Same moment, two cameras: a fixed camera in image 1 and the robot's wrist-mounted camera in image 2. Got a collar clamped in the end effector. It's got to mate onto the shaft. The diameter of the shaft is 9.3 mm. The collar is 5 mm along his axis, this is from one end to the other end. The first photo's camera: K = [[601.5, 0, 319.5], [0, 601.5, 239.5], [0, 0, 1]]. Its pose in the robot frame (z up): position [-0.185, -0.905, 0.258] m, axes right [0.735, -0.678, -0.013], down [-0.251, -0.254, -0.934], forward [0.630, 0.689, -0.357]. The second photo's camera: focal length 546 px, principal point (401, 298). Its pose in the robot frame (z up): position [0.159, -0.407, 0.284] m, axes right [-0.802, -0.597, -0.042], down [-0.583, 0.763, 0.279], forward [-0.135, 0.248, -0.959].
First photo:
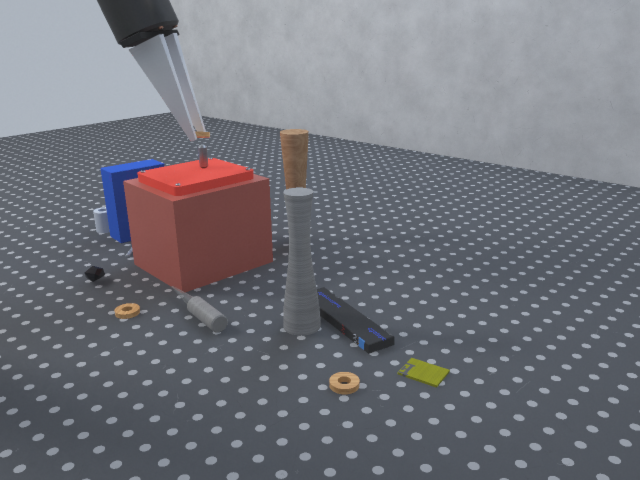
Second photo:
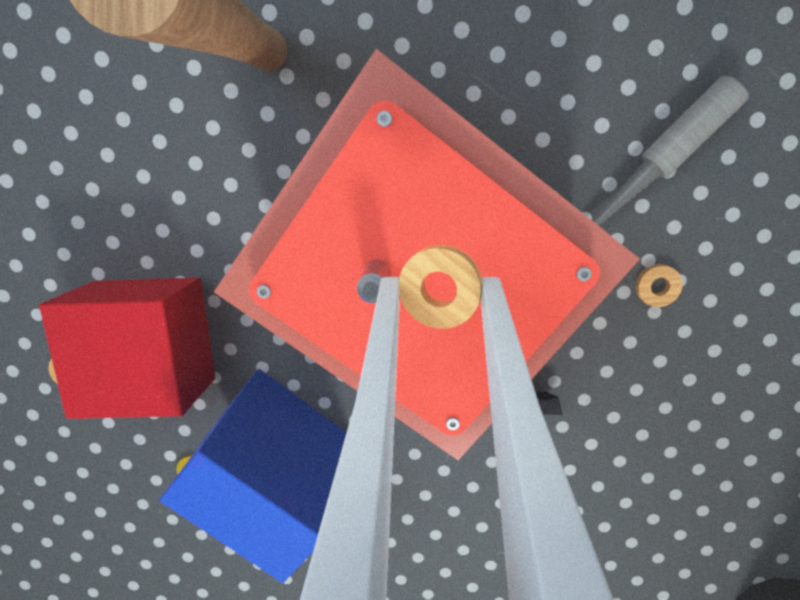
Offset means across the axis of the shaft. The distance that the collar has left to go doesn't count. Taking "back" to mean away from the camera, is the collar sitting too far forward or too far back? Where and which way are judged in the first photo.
too far forward
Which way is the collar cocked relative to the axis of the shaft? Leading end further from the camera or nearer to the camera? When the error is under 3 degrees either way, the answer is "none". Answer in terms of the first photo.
nearer
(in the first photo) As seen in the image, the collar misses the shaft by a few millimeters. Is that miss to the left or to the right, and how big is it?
To the left, 3 mm
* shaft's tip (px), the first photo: (202, 145)
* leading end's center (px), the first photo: (198, 137)
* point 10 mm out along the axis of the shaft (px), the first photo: (201, 135)
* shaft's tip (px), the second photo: (371, 290)
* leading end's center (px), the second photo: (442, 284)
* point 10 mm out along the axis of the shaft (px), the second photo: (368, 299)
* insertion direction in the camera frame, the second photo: [0.04, -0.28, 0.96]
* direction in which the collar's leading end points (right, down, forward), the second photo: [0.28, -0.31, 0.91]
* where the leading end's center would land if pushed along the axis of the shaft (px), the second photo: (441, 273)
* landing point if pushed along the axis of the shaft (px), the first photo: (199, 149)
